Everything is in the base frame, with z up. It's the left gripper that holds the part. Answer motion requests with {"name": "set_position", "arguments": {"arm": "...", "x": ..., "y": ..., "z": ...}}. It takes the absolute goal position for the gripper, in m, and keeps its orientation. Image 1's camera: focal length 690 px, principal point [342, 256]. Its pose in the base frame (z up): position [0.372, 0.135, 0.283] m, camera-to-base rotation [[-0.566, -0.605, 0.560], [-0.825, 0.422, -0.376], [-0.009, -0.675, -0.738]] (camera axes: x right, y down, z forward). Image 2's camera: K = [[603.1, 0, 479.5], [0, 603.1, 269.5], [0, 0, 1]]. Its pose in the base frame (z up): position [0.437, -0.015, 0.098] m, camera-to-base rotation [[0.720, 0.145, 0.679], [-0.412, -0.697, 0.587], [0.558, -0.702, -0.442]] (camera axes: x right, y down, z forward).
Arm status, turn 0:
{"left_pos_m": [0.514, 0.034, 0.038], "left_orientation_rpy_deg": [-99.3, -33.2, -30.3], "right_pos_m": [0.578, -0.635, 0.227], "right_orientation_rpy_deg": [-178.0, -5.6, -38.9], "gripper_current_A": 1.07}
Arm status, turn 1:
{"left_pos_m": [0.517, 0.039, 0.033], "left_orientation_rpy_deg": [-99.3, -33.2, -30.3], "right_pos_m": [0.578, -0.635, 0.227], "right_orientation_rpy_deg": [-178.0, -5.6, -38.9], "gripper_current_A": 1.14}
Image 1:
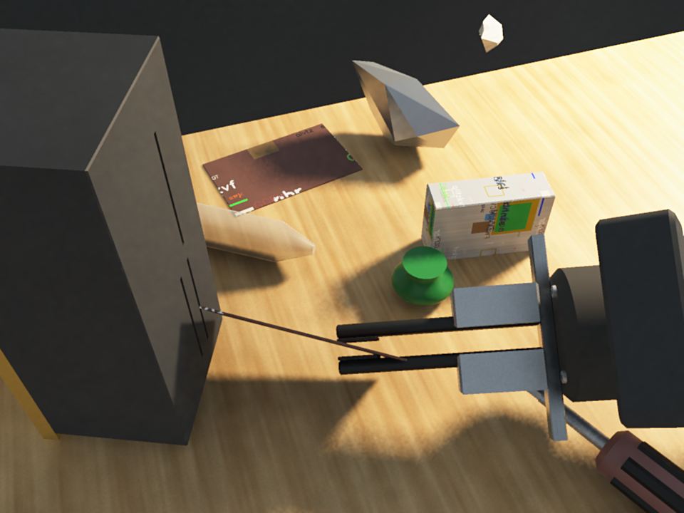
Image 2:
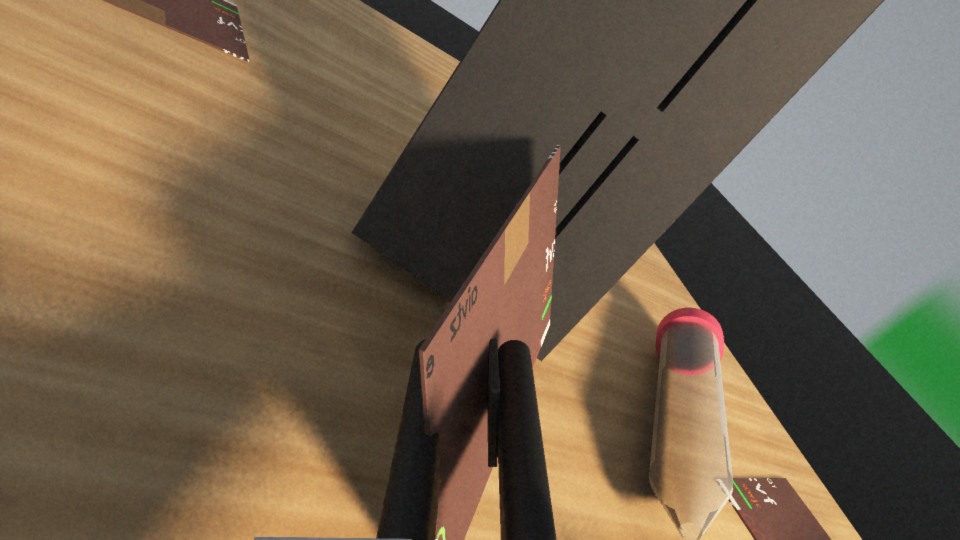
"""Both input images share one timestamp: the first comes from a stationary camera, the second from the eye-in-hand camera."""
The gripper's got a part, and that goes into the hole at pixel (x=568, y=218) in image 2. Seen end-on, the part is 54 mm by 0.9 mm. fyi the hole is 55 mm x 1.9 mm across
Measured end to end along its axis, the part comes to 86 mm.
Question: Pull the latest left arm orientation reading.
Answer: [-99.3, -33.2, -30.3]
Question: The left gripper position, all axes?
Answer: [0.517, 0.039, 0.033]
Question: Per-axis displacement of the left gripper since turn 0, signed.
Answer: [0.003, 0.005, -0.005]
